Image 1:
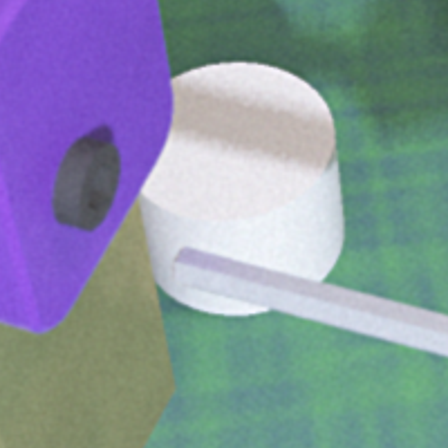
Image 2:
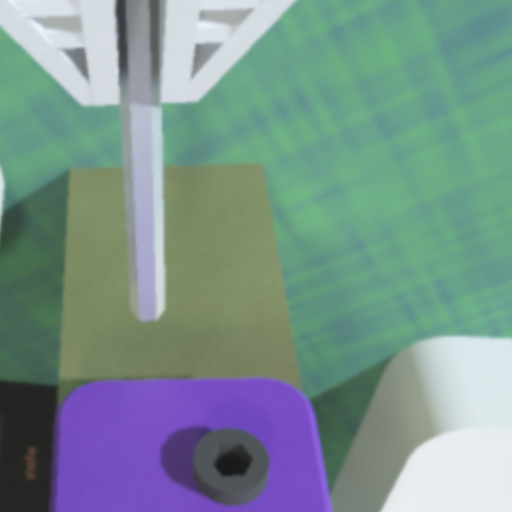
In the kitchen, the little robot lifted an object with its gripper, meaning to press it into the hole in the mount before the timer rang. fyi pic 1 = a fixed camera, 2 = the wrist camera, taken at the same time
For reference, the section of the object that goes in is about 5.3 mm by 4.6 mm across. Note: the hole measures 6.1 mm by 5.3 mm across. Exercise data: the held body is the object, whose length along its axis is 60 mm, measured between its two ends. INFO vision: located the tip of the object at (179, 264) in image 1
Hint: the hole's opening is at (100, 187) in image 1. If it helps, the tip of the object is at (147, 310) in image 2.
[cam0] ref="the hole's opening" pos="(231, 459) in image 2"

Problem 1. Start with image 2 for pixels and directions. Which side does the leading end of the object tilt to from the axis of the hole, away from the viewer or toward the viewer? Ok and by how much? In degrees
0.1 deg away
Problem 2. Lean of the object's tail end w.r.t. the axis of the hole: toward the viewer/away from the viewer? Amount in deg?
0.1 deg toward
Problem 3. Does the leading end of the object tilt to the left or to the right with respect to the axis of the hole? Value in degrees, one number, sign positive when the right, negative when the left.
0.7
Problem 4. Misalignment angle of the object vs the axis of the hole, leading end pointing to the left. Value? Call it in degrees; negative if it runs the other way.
-0.7
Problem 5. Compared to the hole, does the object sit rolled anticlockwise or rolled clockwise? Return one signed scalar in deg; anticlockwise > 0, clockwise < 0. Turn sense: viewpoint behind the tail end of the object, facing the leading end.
0.4
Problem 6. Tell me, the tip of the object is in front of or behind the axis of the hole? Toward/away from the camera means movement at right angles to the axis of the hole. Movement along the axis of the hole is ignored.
Behind
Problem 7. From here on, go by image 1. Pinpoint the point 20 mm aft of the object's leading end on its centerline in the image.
(328, 304)
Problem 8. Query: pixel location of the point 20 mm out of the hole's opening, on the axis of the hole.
(260, 231)
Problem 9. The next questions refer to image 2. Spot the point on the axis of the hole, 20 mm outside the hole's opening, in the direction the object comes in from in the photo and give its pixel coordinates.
(239, 368)
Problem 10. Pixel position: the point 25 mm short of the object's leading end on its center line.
(143, 190)
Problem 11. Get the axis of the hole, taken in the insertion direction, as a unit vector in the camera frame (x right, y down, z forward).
[0.05, 0.71, 0.70]
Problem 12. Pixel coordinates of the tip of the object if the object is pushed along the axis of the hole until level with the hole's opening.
(147, 317)
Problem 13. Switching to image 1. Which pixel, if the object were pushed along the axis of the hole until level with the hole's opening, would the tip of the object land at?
(167, 261)
